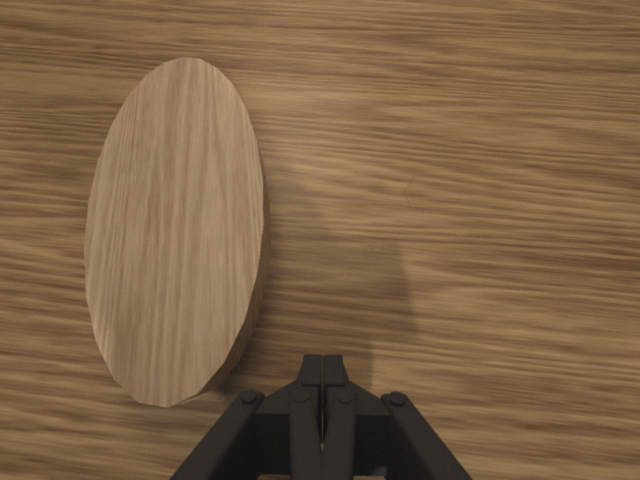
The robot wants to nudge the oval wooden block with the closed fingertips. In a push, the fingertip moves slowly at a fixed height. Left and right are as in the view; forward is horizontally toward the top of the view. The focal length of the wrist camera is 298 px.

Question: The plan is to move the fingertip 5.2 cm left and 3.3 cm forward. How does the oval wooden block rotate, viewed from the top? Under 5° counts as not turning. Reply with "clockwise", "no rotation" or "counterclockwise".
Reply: clockwise

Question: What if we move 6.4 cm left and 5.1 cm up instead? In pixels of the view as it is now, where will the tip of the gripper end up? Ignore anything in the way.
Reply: (26, 399)
